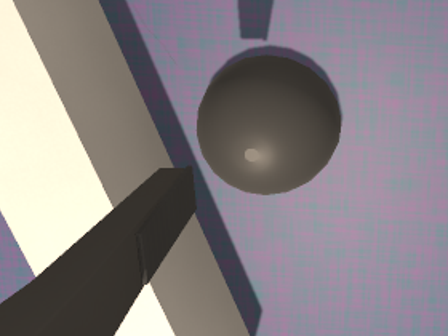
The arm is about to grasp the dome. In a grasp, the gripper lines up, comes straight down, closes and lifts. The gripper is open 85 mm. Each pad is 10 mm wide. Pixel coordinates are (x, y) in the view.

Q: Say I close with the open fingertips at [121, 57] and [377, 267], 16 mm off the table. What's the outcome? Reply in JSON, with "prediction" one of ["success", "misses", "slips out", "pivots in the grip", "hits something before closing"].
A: {"prediction": "slips out"}
